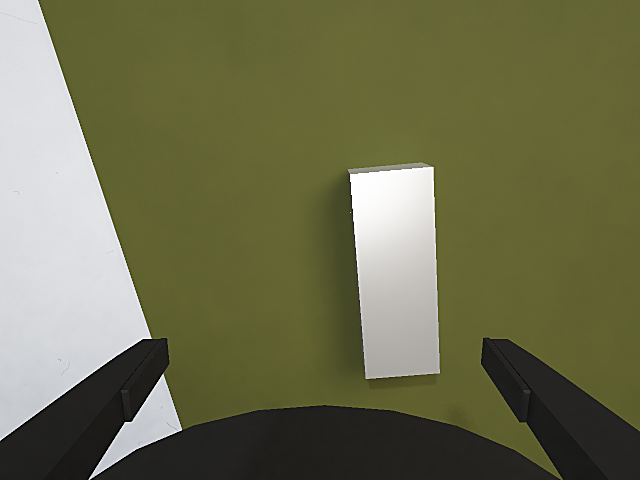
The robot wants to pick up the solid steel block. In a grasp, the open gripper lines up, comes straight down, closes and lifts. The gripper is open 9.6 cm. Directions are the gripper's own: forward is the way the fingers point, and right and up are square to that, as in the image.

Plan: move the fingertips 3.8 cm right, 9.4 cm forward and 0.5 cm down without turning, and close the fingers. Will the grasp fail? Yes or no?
No

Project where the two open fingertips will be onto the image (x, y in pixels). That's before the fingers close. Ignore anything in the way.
(304, 271) and (492, 271)

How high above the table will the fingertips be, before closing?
2.1 cm
